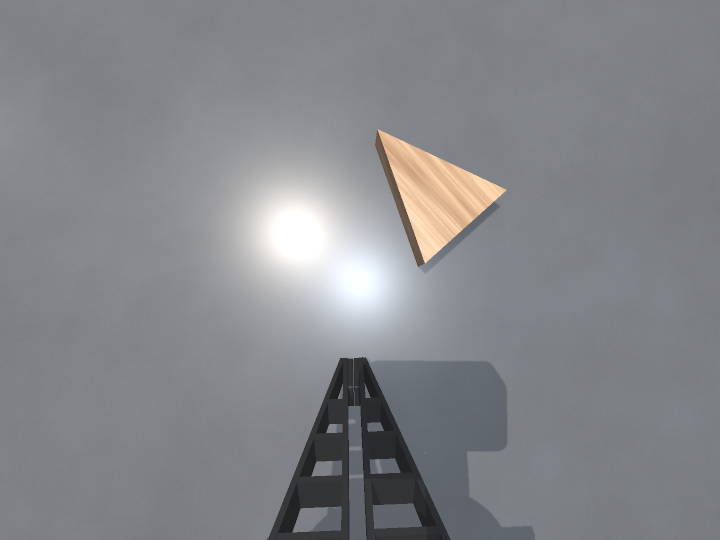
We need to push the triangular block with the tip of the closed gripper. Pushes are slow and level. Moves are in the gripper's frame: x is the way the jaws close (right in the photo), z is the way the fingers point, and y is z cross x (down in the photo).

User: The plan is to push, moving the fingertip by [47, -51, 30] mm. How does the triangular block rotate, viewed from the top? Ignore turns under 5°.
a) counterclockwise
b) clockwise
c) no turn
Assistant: a

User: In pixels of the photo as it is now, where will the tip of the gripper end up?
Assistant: [461, 219]

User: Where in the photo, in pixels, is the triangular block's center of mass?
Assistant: [432, 198]

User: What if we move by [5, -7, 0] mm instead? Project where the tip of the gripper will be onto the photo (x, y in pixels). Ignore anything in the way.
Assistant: [366, 351]
